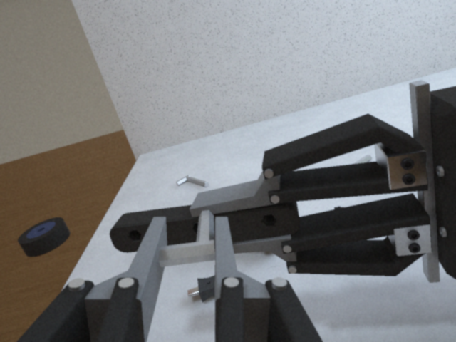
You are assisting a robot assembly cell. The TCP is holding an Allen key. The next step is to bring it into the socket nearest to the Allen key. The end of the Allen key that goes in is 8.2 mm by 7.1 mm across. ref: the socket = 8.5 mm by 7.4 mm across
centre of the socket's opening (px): (199, 228)
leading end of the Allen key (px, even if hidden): (206, 216)
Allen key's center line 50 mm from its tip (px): (205, 249)
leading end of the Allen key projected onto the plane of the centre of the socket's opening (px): (207, 213)
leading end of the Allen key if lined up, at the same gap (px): (198, 231)
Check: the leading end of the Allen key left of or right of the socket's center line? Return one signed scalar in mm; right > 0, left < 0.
2
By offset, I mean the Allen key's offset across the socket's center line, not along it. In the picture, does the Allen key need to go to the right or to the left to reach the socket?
It needs to go to the left.
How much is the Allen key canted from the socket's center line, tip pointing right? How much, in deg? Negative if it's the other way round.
-4
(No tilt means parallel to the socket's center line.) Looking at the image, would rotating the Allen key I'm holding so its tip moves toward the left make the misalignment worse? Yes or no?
Yes
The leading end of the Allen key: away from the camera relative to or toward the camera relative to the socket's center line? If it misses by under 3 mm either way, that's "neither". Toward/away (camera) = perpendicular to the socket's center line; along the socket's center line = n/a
toward
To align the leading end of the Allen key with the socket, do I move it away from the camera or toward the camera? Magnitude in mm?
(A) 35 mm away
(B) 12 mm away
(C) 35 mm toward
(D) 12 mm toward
B
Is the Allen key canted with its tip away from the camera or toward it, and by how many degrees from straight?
Tip away from the camera, 18°
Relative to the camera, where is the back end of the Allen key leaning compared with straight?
Toward the camera
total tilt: 18°
